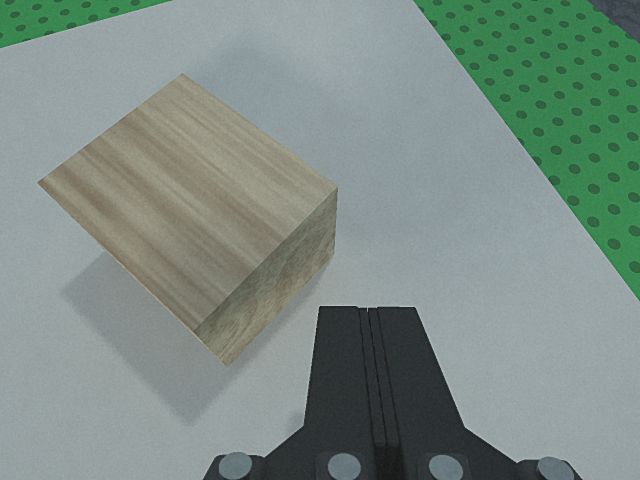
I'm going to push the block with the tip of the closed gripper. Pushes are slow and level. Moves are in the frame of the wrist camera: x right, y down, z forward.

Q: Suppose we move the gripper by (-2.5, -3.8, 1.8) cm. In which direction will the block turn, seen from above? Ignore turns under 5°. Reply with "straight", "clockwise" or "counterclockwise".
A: counterclockwise

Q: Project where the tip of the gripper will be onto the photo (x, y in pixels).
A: (267, 186)

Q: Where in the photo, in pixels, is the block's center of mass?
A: (205, 223)

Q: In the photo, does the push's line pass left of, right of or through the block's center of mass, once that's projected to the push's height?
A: Right of it

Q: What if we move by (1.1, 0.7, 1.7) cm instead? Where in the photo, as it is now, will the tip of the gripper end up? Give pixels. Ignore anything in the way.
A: (398, 349)

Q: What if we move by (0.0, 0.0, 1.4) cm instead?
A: (360, 327)
